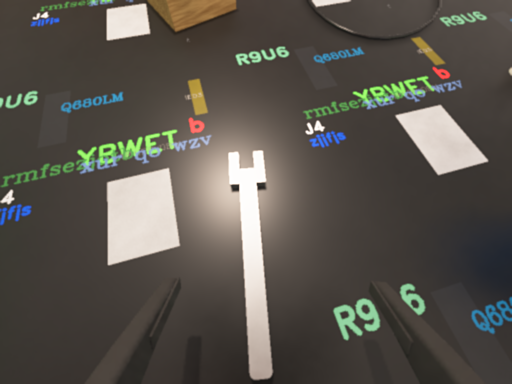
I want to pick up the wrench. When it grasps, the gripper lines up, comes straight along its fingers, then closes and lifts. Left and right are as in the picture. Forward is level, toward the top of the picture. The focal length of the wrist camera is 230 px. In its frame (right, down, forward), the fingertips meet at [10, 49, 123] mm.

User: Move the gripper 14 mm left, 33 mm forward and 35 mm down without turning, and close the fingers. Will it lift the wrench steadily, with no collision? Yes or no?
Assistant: No
